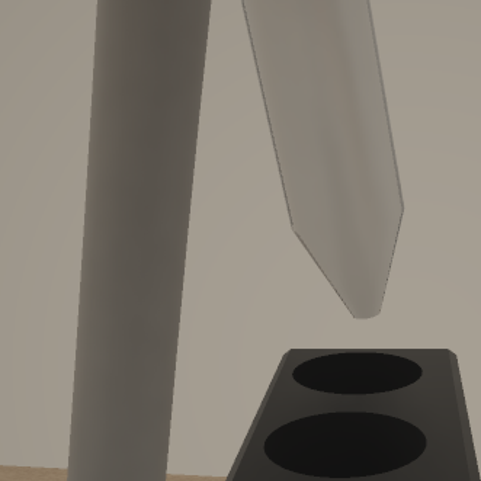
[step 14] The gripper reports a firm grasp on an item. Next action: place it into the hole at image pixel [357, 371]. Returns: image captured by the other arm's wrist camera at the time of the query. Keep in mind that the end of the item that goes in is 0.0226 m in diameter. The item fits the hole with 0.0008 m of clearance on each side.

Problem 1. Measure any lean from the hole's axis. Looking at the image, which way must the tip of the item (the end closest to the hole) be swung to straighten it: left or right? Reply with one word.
left

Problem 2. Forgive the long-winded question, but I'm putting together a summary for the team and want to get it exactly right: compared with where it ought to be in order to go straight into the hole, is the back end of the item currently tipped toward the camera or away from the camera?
Toward

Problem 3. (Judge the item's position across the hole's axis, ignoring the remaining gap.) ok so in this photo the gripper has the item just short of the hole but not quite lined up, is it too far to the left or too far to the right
too far to the right

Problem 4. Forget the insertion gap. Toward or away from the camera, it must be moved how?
Toward the camera

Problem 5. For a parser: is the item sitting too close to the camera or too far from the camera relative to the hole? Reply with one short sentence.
It is too far from the camera.
